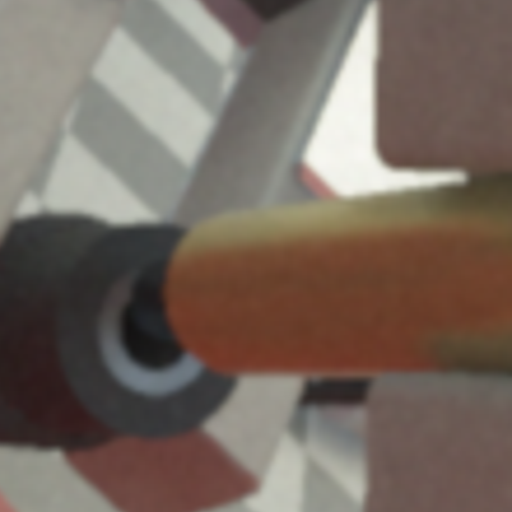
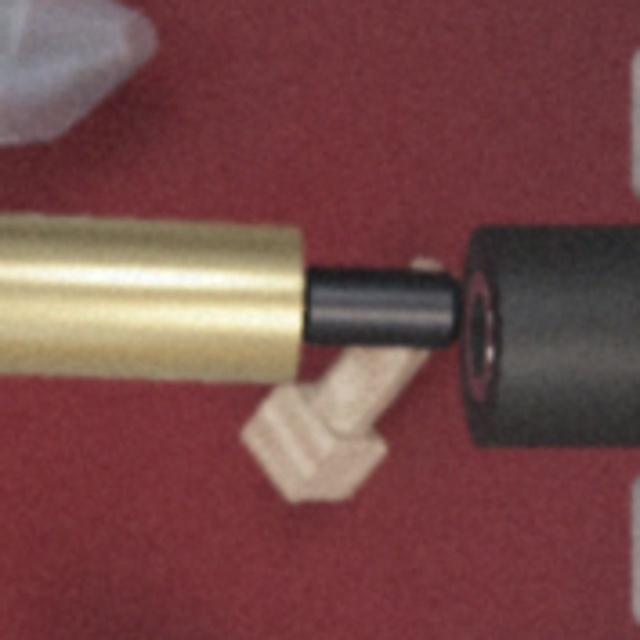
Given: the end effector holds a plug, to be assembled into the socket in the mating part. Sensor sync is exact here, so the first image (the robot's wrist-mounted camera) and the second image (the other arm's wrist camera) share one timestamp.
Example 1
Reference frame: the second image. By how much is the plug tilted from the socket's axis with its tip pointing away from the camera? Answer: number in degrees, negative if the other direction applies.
-1

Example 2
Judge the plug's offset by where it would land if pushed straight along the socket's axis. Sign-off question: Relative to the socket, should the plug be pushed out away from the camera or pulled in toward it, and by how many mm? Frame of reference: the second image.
Out away from the camera, 1.2 mm

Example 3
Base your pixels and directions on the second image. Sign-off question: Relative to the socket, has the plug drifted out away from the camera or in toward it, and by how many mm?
In toward the camera, 1.2 mm

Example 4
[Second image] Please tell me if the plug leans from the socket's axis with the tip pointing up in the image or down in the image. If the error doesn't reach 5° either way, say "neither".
neither

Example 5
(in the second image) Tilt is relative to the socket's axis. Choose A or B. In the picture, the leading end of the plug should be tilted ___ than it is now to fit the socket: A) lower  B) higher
B
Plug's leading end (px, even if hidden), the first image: x=160, y=299
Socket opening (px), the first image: x=155, y=329
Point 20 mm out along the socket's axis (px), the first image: x=316, y=326
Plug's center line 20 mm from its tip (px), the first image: x=313, y=288
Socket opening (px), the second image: x=478, y=336
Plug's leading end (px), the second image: x=458, y=310
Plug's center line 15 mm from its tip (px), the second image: x=236, y=302
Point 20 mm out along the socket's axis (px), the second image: x=185, y=336
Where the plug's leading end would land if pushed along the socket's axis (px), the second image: x=482, y=310
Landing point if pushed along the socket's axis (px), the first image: x=148, y=300

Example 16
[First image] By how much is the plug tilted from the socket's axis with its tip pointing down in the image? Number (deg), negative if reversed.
1

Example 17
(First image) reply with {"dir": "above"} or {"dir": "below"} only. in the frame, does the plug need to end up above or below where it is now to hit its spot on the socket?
{"dir": "below"}

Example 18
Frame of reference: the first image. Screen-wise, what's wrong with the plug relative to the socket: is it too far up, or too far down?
It's too far up on the screen.
